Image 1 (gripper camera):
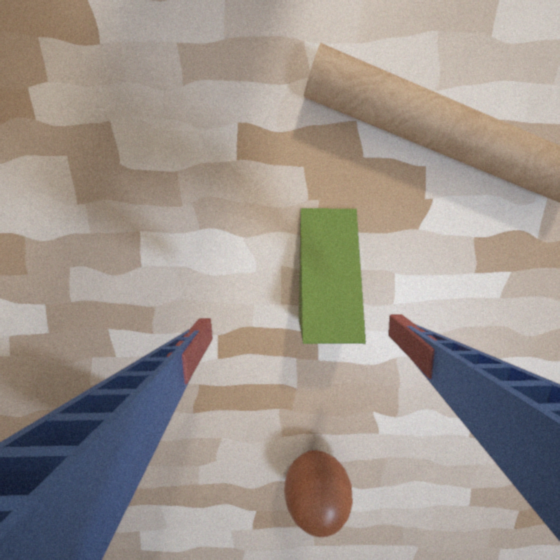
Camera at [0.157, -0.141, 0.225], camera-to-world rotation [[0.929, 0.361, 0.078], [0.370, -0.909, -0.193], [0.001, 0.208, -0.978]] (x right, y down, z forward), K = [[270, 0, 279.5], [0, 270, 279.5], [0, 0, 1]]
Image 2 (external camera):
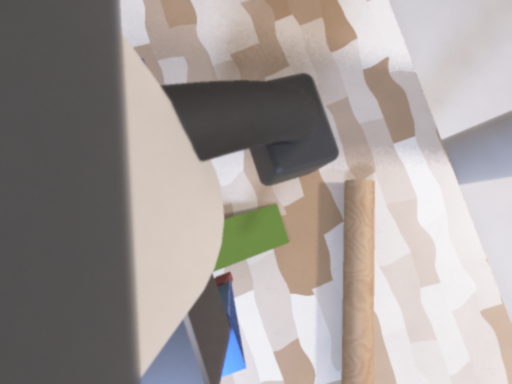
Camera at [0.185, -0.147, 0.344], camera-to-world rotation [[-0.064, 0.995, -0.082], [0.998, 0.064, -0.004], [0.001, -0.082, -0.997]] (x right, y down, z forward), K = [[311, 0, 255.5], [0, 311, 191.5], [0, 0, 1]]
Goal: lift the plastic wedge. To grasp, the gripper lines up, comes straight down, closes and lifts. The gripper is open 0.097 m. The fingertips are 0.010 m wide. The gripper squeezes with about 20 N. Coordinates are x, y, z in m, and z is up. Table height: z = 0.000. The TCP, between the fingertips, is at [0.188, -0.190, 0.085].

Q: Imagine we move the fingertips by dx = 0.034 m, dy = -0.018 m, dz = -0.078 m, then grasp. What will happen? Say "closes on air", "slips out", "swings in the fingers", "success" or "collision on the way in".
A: success

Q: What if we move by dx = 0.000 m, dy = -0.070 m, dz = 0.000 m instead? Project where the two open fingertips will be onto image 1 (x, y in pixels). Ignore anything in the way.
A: [174, 431] and [335, 427]

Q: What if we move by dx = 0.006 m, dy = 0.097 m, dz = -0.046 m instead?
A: [286, 174] and [435, 170]

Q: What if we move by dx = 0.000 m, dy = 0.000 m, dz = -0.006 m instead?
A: [214, 325] and [384, 321]
